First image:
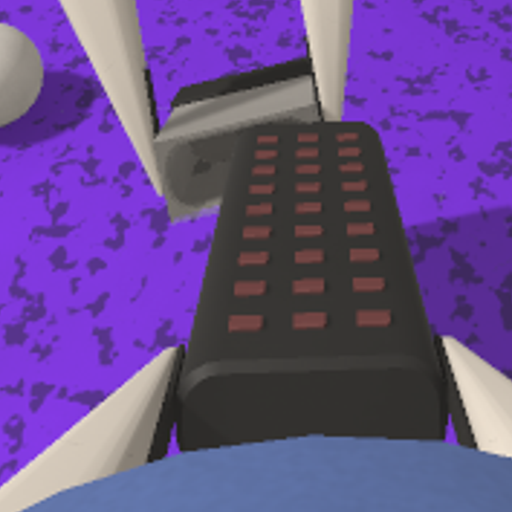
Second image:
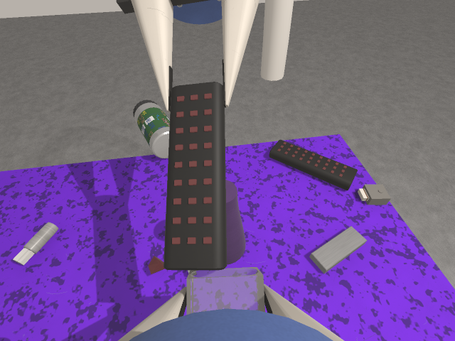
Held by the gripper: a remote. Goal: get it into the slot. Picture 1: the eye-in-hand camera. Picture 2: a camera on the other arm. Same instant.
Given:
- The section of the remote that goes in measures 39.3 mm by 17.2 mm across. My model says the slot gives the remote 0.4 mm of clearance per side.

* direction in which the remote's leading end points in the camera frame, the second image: [0.02, 0.97, -0.24]
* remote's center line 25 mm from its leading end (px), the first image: (308, 184)
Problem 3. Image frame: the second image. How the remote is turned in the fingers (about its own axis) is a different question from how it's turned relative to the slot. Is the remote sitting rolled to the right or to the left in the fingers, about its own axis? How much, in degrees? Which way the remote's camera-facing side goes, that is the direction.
0 degrees
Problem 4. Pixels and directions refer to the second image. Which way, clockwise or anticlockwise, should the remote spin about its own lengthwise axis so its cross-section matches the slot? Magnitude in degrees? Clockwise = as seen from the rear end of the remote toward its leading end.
12 degrees anticlockwise
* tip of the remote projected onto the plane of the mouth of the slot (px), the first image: (308, 150)
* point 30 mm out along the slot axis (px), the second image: (223, 223)
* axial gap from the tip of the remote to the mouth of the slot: 3.0 mm
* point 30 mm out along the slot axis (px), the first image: (235, 195)
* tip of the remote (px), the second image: (195, 268)
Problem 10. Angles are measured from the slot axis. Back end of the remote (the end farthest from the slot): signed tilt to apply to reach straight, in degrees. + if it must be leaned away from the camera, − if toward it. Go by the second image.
-4°
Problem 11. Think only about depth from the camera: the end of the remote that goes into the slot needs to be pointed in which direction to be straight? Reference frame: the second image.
Away from the camera
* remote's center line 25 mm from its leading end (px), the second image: (196, 227)
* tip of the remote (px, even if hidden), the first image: (308, 152)
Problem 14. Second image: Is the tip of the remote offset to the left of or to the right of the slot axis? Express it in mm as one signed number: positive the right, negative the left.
-18.0
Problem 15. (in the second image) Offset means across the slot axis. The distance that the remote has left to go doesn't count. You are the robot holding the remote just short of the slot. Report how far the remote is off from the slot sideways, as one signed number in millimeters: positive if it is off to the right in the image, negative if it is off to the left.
-18.0 mm
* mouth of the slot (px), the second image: (224, 272)
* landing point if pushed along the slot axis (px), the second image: (195, 273)
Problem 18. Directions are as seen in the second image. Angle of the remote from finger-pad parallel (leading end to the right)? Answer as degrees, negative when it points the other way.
0
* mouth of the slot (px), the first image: (242, 164)
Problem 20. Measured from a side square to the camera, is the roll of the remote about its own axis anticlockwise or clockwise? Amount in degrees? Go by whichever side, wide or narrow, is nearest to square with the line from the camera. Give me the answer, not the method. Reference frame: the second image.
16 degrees clockwise
